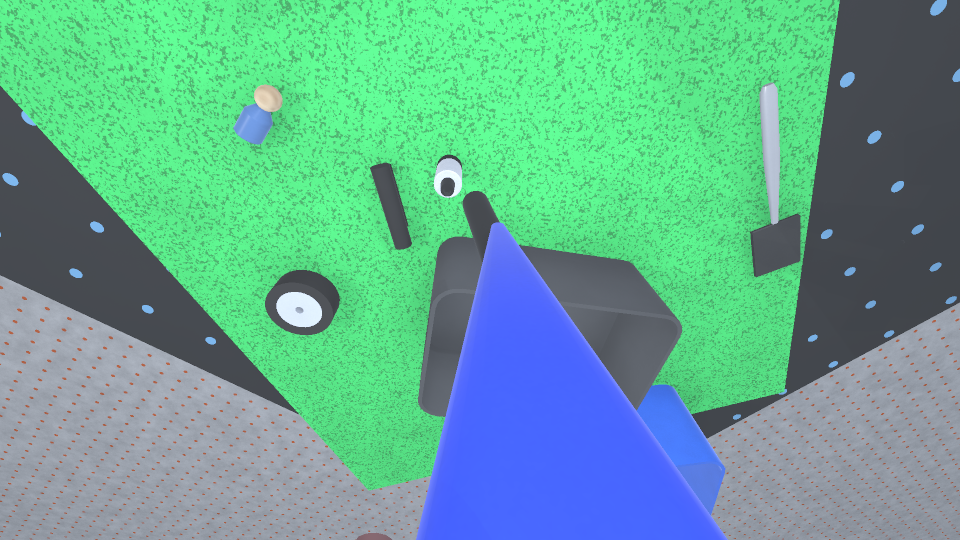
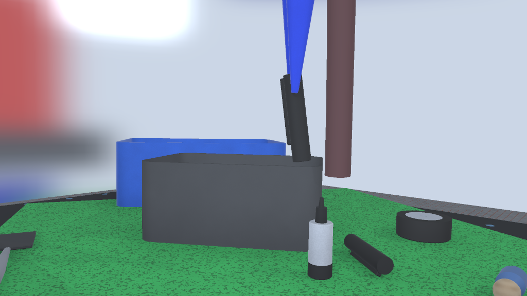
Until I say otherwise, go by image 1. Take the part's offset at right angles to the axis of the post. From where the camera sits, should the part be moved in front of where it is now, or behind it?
behind
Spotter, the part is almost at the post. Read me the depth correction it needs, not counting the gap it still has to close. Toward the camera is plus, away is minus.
-3.9 mm
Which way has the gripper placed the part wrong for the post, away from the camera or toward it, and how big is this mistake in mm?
Toward the camera, 3.9 mm.
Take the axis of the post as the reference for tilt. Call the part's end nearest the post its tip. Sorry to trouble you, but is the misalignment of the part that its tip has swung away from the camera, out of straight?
No
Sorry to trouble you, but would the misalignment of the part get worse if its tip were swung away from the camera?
No
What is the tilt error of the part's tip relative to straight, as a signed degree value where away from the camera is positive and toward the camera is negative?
-2°
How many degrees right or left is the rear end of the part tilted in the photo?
7° right.
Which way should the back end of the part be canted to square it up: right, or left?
It should be canted left.
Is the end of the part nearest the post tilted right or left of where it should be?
left
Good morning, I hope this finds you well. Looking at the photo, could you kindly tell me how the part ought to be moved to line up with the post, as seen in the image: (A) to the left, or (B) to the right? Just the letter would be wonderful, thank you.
A
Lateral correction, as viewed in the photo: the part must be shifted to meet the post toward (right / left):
Left
